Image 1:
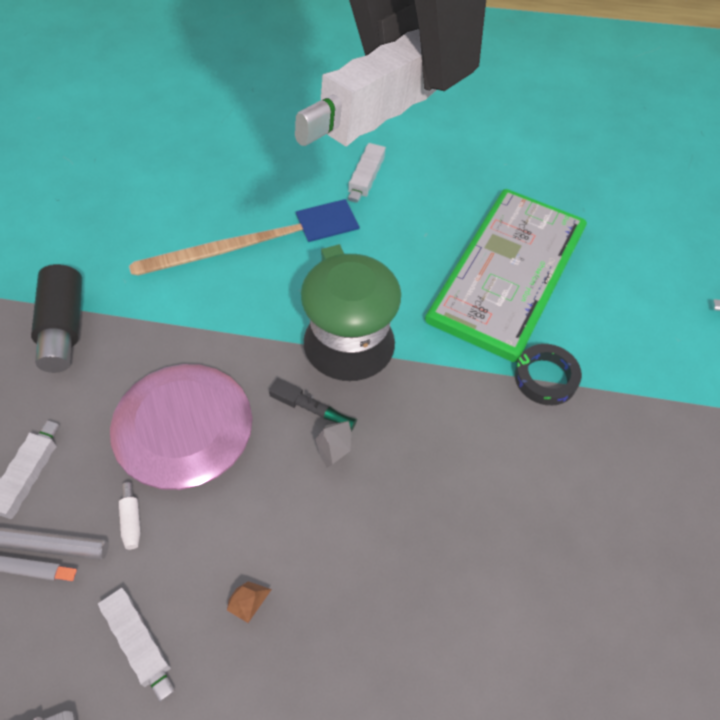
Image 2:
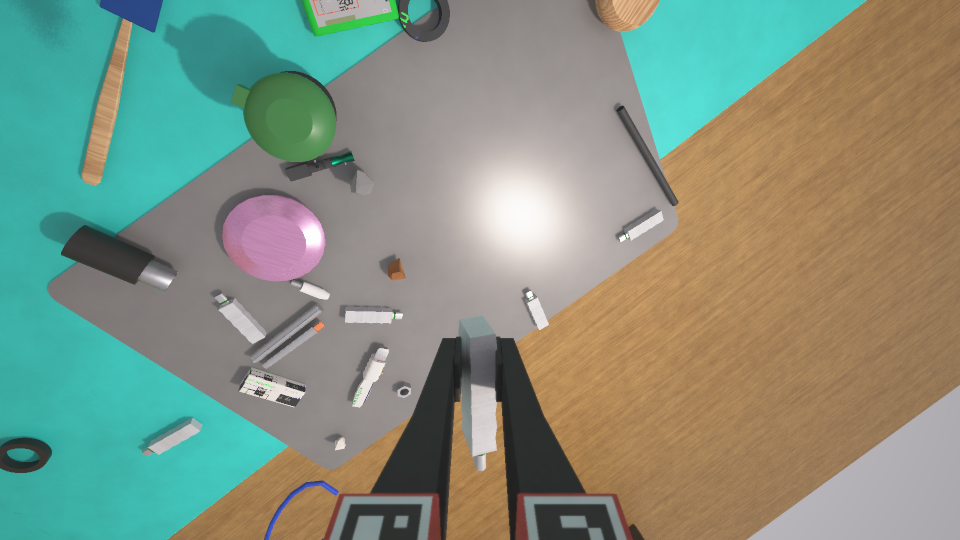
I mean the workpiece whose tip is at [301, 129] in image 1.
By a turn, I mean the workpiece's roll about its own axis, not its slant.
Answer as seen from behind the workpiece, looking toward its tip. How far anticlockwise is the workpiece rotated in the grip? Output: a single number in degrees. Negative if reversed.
17
